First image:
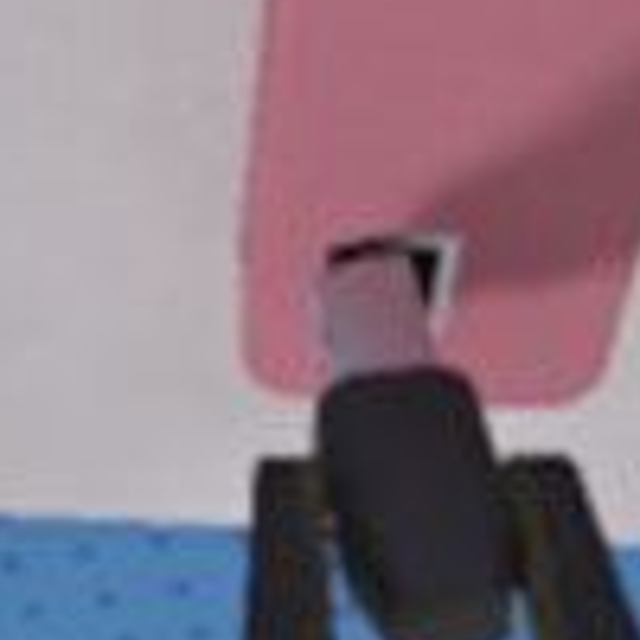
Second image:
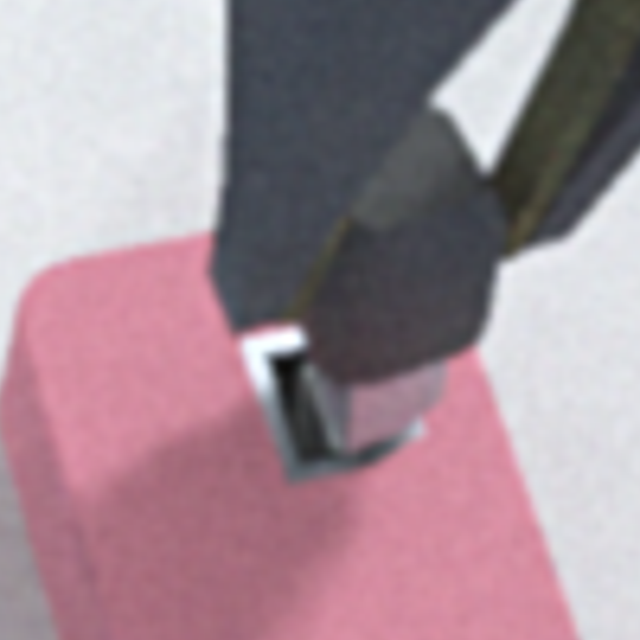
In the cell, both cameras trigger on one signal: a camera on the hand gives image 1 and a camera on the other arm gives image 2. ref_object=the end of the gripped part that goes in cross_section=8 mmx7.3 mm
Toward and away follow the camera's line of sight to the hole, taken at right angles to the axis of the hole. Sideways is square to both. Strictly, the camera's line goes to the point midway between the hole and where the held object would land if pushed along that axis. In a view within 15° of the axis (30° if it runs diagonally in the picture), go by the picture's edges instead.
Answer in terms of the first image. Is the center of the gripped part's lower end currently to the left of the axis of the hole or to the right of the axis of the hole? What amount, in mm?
left, 2.3 mm
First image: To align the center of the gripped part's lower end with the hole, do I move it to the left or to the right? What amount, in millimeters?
right, 2.3 mm
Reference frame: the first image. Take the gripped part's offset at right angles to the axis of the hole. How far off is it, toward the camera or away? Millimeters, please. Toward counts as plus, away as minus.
+0.7 mm
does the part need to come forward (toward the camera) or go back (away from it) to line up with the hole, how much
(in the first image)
back, 0.7 mm
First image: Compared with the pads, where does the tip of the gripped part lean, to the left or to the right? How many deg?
left, 7.2 deg
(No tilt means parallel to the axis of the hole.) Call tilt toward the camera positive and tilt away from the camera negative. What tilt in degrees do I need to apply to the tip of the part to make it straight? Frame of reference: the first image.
-1.8°
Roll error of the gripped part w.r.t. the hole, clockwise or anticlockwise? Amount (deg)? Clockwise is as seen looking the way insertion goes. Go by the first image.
anticlockwise, 4.5 deg
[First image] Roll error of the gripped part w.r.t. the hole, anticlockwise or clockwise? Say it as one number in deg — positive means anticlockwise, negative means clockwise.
4.5
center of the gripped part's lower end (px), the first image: (358, 294)
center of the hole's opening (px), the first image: (386, 284)
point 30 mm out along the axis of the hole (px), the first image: (425, 610)
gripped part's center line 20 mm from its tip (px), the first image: (416, 503)
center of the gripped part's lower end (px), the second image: (375, 383)
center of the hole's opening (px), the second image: (336, 398)
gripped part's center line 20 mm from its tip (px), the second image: (393, 245)
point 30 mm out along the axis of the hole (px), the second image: (423, 171)
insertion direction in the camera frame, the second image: [-0.03, 0.60, 0.80]
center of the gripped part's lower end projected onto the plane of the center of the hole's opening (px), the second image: (371, 394)
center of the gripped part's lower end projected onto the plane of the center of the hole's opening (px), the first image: (356, 280)
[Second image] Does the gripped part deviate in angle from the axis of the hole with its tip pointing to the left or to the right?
right
